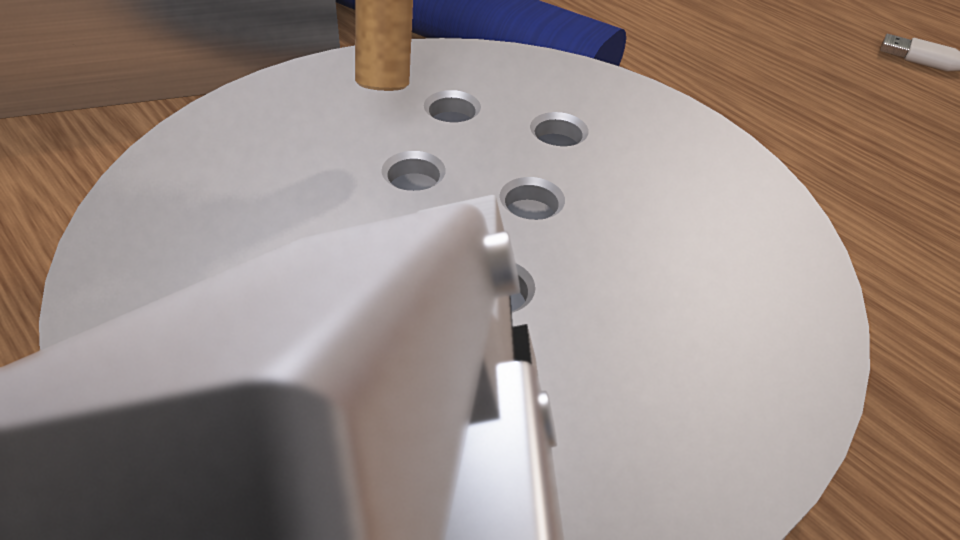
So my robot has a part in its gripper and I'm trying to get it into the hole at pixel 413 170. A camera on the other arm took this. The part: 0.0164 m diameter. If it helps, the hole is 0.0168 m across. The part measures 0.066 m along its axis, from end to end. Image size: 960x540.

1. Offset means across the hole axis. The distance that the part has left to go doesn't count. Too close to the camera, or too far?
Too far.
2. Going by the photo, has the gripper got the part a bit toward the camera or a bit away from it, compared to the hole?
A bit away from the camera, 11.2 mm.
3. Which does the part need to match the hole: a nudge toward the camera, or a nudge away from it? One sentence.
It needs a nudge toward the camera.
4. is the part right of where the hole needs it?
no
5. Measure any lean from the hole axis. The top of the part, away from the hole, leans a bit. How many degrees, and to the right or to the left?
4° to the right
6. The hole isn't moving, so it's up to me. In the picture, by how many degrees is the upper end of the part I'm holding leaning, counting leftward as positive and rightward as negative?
-4°
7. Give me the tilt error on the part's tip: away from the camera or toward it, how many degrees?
Toward the camera, 20°
